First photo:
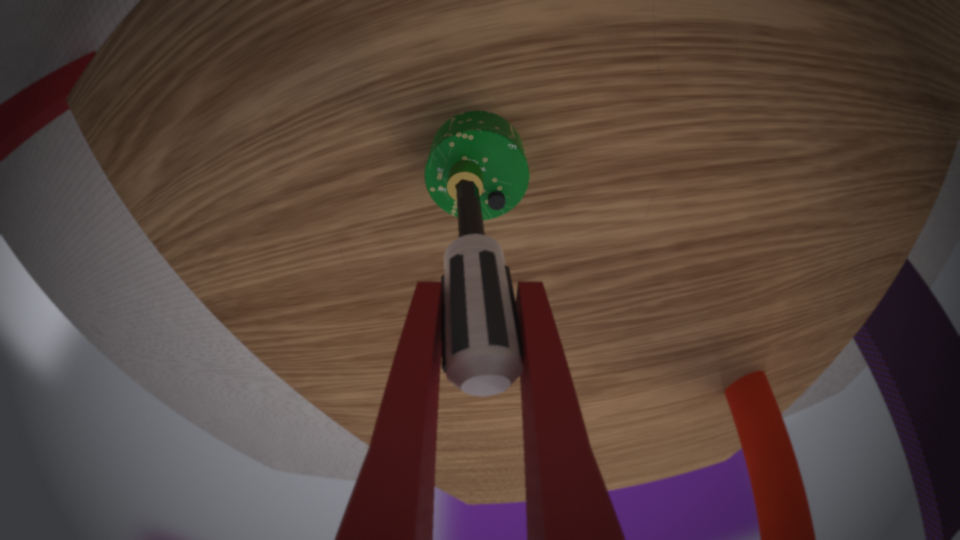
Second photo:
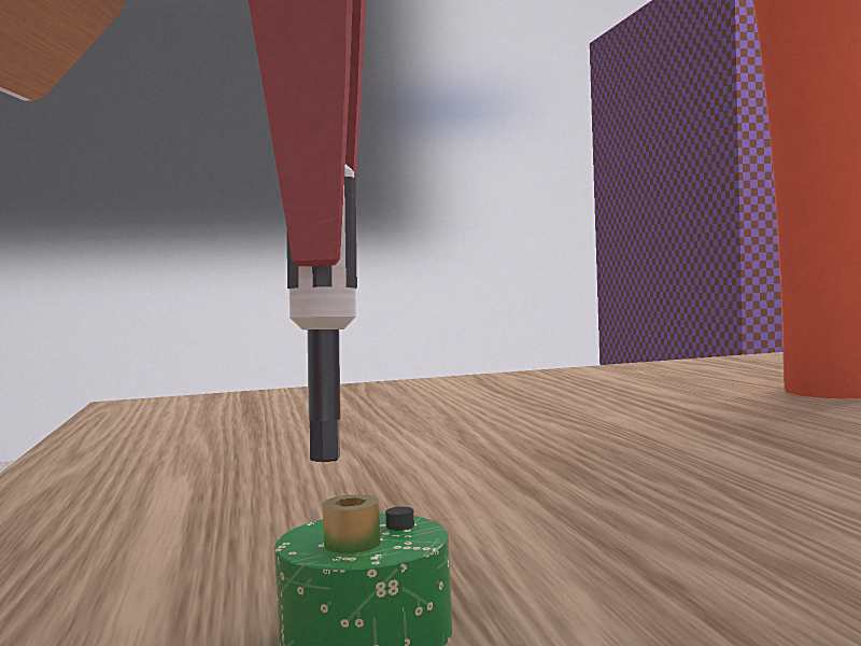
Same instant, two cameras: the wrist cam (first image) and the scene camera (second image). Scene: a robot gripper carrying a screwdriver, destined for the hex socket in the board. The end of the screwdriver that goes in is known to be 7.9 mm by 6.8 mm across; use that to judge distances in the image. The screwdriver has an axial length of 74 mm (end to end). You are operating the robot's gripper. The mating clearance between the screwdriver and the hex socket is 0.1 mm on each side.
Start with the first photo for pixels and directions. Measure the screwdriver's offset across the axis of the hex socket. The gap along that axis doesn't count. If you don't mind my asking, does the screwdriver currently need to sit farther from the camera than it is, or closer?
farther
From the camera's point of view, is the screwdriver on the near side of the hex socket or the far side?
The near side.
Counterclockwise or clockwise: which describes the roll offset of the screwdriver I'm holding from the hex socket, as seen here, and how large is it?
Counterclockwise, 16°.
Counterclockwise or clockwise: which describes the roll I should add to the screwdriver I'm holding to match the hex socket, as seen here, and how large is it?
Clockwise, 16°.
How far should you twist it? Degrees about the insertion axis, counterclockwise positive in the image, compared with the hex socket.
-16
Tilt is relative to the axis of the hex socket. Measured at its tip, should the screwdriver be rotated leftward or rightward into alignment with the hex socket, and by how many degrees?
Rightward, 4°
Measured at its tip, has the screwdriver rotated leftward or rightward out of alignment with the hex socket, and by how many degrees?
Leftward, 4°
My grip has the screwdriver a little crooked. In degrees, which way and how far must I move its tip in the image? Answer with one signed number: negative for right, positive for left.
-4°
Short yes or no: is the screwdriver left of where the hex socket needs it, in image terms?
No
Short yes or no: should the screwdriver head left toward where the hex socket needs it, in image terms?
Yes
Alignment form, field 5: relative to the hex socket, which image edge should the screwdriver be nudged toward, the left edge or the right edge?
Left edge
